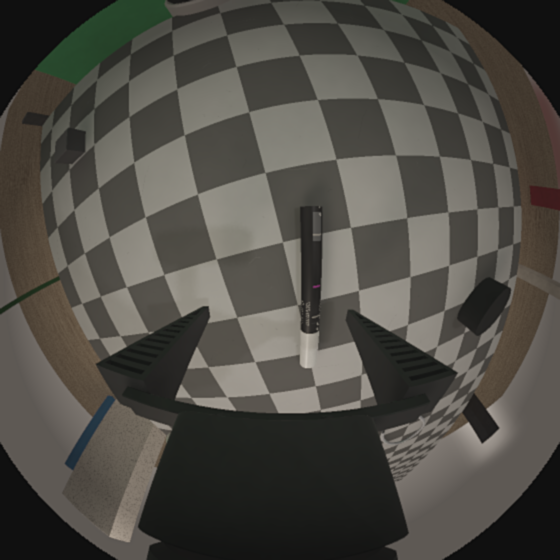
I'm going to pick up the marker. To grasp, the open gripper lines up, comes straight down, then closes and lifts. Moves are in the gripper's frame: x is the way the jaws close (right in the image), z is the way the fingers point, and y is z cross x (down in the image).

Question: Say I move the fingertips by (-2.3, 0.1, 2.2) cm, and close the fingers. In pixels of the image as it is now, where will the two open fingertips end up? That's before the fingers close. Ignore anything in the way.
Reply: (193, 299) and (311, 303)

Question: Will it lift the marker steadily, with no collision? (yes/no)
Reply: no

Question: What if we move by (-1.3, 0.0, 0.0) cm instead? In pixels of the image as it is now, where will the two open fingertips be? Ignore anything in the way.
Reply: (193, 310) and (329, 315)

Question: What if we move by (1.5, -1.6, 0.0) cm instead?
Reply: (227, 293) and (369, 295)

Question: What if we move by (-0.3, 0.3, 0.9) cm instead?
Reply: (209, 309) and (338, 312)

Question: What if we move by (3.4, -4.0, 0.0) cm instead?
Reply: (253, 259) and (396, 264)

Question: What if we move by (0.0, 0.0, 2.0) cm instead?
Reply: (217, 300) and (339, 303)
